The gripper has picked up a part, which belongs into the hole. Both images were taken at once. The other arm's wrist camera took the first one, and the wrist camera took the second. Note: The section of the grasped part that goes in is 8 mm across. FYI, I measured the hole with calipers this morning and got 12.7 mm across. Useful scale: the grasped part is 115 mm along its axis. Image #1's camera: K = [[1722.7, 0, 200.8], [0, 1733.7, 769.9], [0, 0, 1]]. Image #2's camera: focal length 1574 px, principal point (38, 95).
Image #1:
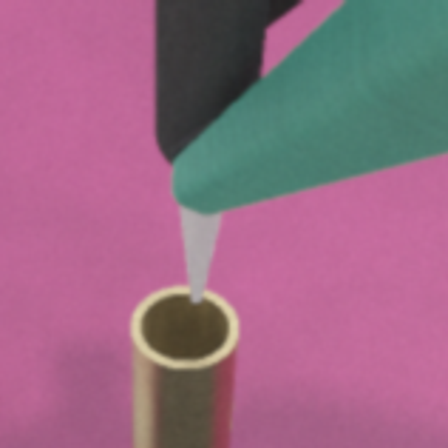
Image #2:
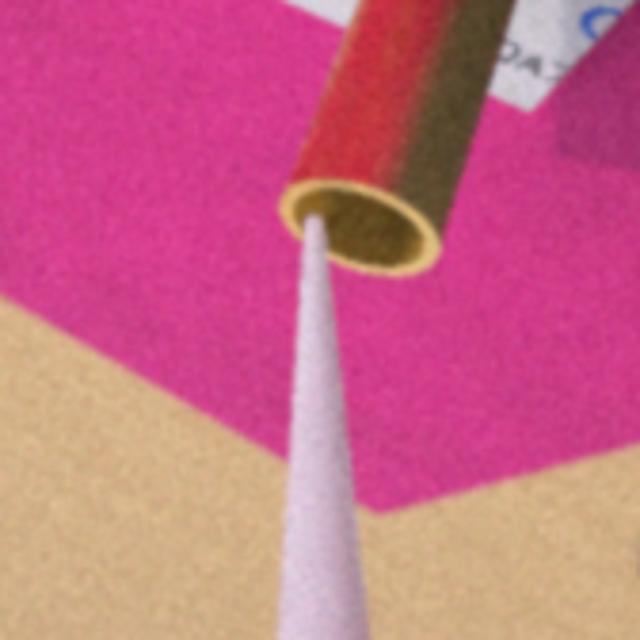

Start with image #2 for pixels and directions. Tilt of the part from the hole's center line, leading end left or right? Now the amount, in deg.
Left, 19°
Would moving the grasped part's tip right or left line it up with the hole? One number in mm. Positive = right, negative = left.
4
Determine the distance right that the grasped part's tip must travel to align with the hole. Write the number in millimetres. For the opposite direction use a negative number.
4
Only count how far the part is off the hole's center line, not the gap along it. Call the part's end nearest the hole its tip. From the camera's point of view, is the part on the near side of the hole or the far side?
The near side.
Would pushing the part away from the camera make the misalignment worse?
No
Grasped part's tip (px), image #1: (196, 297)
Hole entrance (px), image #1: (185, 327)
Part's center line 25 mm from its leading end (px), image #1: (201, 209)
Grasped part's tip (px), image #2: (314, 221)
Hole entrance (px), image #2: (358, 228)
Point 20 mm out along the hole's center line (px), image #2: (292, 417)
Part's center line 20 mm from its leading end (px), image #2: (319, 428)
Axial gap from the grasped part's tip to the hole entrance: 2 mm
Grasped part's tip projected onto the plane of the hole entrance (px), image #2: (320, 206)
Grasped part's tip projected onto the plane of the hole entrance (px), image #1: (196, 306)
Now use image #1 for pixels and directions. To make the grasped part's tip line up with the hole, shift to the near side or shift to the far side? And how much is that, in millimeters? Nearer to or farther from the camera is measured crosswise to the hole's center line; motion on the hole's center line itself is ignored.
Near side, 4 mm
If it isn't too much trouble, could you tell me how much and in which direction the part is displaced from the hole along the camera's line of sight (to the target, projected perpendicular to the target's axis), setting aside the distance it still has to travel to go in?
4 mm away from the camera
